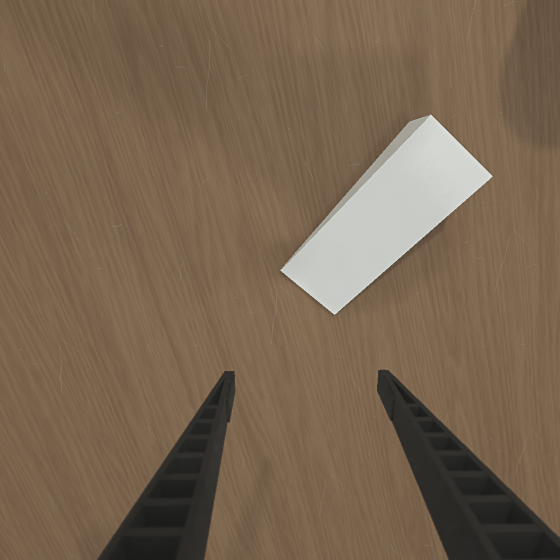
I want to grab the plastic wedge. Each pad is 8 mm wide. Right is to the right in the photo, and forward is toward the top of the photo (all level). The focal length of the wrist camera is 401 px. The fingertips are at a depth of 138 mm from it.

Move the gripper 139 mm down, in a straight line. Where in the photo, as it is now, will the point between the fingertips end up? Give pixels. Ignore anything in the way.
(291, 274)

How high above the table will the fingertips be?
-13 mm

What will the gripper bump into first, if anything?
The plastic wedge

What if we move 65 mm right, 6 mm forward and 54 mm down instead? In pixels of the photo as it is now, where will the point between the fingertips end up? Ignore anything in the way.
(436, 309)

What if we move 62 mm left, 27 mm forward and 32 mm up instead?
(68, 352)
